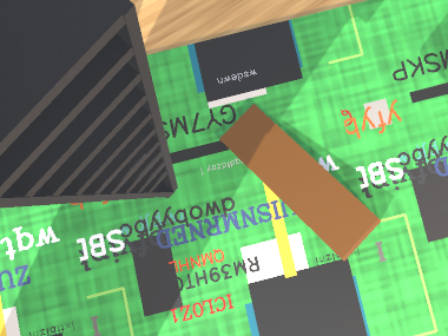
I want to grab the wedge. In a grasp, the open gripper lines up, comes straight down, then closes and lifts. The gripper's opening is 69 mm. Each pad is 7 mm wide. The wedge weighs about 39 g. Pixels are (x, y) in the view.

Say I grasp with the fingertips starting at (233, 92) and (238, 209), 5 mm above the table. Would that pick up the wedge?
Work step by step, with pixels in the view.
Way in: clear.
The fingers overlap it by 2 mm from their tips.
They meet a corner or a slope.
That's too steep for friction to hold.
Answer: No.
